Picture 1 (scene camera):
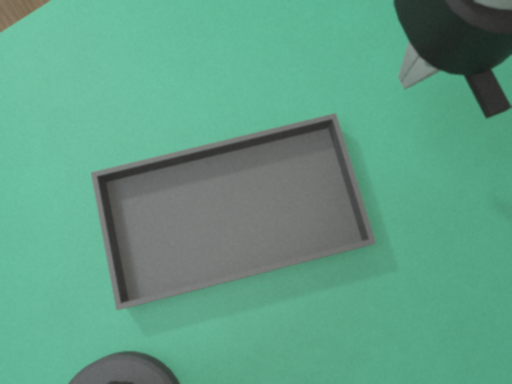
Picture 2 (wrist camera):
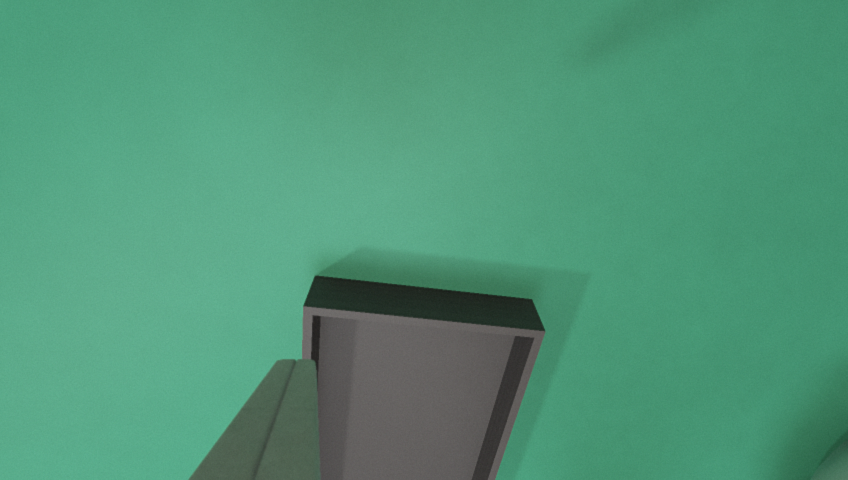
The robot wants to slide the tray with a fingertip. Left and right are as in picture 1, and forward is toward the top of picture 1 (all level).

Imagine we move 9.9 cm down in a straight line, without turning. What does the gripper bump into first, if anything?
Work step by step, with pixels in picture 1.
Path of the gripper's tip: (403, 82) to (365, 133)
Height above the table: 8.8 cm to -1.1 cm
After 8.9 cm, a finger hits the table at (367, 130).
Answer: The table
